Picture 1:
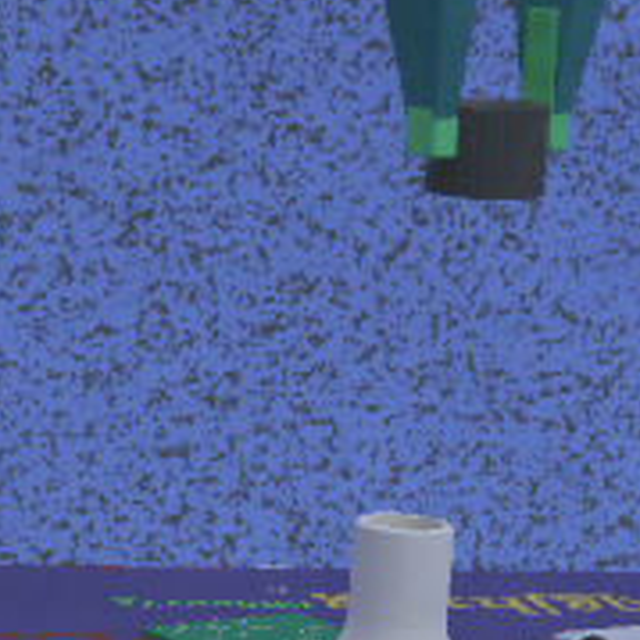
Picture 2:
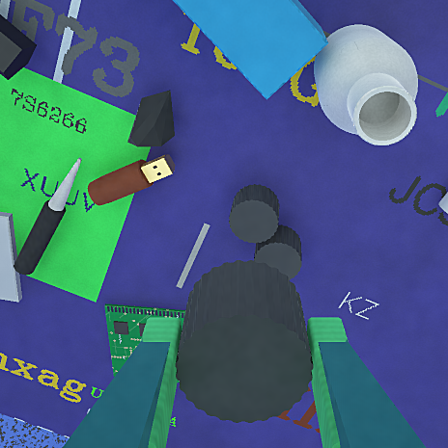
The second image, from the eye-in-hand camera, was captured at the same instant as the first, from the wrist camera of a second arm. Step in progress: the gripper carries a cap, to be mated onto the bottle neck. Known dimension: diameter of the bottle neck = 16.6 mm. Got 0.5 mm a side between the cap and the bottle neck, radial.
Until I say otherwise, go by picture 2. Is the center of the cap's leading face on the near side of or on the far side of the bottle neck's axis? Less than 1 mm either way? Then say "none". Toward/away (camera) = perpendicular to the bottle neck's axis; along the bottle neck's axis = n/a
Far side
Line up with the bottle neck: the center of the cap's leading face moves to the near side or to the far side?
Near side
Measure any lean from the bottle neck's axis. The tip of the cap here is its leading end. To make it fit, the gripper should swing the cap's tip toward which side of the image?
Right
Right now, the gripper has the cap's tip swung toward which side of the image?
Left
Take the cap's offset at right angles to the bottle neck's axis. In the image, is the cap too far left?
Yes
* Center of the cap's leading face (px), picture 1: (484, 192)
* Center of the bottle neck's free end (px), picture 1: (404, 522)
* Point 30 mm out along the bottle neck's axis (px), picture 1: (417, 343)
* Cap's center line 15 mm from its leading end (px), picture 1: (489, 108)
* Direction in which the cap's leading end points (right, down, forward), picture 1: [-0.03, 0.96, 0.26]
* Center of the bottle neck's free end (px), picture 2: (384, 116)
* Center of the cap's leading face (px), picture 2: (244, 309)
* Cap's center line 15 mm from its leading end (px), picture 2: (244, 367)
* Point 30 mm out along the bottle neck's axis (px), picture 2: (410, 158)
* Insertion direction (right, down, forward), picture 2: [0.09, -0.43, 0.90]
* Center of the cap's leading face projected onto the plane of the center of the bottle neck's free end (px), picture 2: (261, 186)
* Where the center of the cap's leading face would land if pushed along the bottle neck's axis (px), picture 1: (461, 490)
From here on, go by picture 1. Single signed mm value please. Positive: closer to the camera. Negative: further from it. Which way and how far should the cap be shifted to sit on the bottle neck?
38.1
